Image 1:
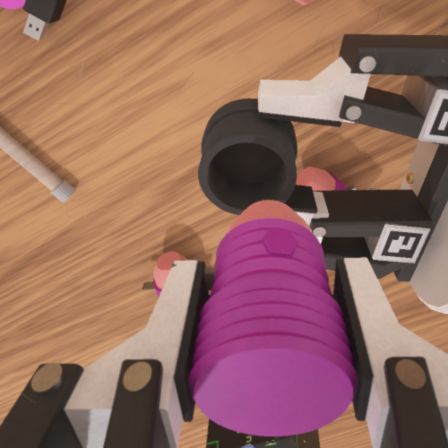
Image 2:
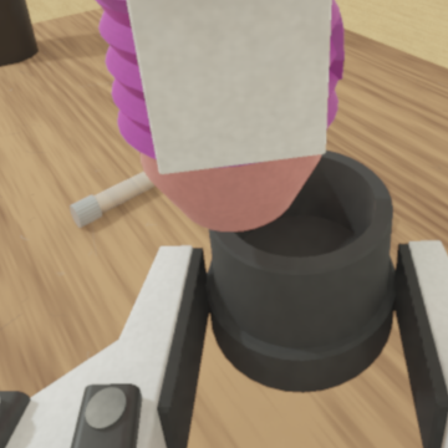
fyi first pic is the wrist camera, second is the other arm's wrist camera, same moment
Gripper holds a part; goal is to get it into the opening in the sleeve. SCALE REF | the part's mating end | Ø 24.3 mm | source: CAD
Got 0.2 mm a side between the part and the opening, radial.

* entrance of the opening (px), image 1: (247,178)
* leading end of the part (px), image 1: (268,222)
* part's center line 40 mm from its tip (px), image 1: (272,361)
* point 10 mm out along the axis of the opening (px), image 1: (246,198)
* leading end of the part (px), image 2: (237,189)
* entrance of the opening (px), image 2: (299,199)
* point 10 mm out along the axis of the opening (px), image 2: (298,147)
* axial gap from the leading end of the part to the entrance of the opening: 8.4 mm
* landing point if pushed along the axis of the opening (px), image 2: (241,235)
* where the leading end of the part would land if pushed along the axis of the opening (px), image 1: (268,204)

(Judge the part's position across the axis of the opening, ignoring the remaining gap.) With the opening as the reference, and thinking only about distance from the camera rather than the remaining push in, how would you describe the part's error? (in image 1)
Further from the camera than the target
